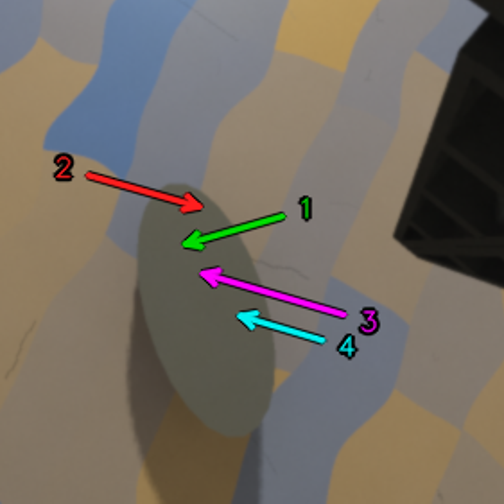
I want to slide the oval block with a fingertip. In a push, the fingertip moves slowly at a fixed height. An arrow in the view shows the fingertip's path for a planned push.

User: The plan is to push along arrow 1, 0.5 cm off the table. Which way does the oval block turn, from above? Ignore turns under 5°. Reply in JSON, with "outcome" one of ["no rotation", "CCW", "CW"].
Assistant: {"outcome": "CCW"}
